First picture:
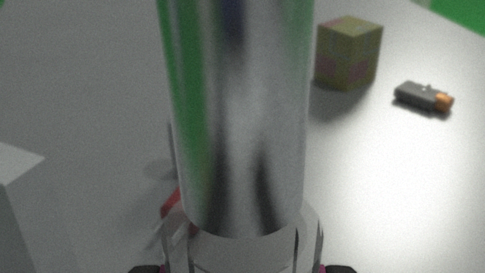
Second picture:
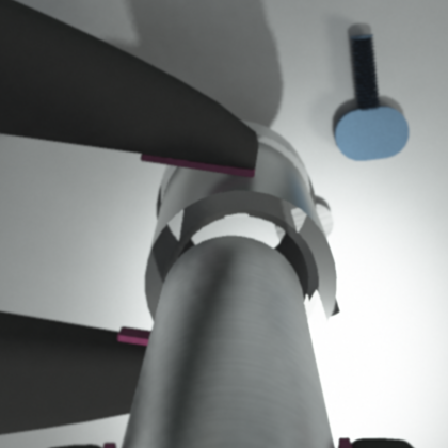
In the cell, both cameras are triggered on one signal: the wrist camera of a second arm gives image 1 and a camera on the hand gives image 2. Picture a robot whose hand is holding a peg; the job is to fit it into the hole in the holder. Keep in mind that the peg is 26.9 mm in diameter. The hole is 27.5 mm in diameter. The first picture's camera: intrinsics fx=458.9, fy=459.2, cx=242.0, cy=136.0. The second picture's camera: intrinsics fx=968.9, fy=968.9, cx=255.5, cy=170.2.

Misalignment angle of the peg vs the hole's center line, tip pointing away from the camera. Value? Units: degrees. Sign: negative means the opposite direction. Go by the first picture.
+1.3
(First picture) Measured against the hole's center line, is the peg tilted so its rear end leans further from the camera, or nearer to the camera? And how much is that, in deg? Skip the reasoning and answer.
nearer, 1.3°
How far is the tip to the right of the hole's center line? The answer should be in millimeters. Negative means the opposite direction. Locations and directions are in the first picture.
0.0
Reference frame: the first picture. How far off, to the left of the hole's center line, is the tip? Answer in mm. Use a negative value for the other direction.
0.0
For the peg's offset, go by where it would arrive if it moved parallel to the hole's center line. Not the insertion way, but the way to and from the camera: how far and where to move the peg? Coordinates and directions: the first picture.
2.0 mm farther from the camera
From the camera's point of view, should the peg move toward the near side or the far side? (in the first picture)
Toward the far side.
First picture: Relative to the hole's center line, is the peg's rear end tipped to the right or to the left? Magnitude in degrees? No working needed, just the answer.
left, 1.5°
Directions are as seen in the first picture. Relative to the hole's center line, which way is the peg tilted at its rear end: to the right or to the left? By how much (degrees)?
left, 1.5°
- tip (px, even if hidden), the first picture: (242, 200)
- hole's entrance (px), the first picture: (242, 228)
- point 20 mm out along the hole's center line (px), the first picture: (242, 161)
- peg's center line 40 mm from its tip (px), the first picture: (236, 31)
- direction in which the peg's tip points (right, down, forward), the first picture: [0.03, 0.83, 0.56]
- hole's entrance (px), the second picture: (241, 284)
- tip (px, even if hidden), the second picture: (232, 301)
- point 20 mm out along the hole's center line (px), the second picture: (243, 320)
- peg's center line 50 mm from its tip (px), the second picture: (229, 412)
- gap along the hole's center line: 10.5 mm
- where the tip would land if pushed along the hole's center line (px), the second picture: (231, 283)
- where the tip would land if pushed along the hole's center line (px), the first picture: (242, 234)
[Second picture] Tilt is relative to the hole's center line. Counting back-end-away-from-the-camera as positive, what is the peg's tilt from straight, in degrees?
-1.7 degrees
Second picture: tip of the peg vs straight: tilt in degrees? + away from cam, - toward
+1.7°
